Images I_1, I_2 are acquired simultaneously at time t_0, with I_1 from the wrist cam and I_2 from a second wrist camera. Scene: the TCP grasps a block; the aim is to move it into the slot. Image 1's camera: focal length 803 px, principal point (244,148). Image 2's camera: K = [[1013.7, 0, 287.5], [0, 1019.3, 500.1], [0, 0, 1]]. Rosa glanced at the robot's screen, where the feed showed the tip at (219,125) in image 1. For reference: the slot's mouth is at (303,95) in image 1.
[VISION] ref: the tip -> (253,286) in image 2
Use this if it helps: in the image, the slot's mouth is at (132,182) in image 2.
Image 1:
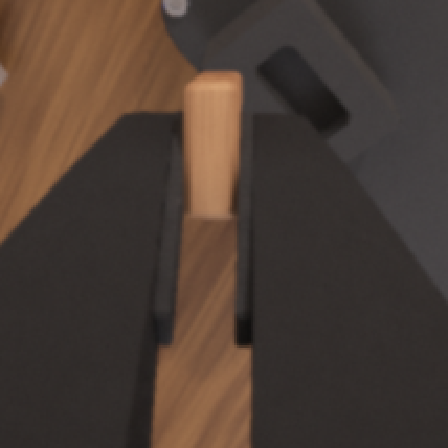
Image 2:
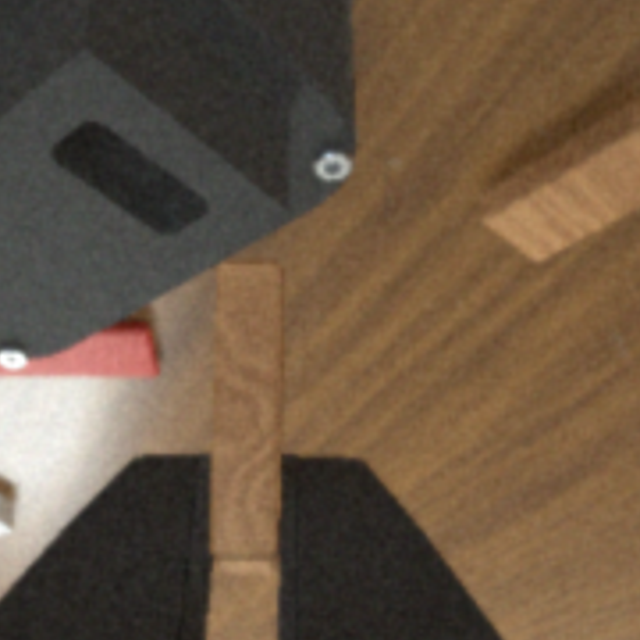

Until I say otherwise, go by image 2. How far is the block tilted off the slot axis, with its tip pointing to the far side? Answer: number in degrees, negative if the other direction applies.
-16.3

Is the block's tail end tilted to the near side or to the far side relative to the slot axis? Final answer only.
far side

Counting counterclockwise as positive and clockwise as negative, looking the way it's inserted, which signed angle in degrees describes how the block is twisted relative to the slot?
-40.6°

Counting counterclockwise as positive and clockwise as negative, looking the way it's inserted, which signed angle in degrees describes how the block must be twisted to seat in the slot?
40.6°
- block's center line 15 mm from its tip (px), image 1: (215,138)
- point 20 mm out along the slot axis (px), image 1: (310,149)
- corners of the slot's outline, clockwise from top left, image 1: (250,71), (289,40), (355,119), (317,147)
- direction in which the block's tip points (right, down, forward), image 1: [0.00, -0.14, 0.99]
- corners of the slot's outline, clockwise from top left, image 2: (42,153), (92,114), (216,208), (166,239)
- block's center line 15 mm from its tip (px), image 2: (249,442)
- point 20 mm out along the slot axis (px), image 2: (117,351)
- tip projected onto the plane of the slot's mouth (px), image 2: (255,183)
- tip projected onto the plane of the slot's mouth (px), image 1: (224,93)

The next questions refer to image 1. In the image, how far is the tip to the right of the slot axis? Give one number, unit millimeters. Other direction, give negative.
-12

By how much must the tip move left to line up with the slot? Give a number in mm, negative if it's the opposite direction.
-12
